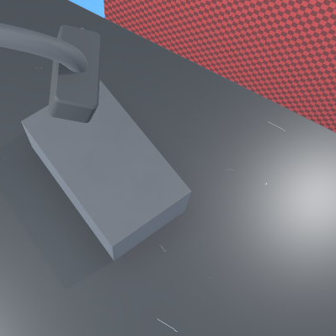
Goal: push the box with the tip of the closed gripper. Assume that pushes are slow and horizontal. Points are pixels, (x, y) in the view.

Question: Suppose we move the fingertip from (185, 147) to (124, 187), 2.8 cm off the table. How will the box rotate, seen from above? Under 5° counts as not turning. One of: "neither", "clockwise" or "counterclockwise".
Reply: clockwise
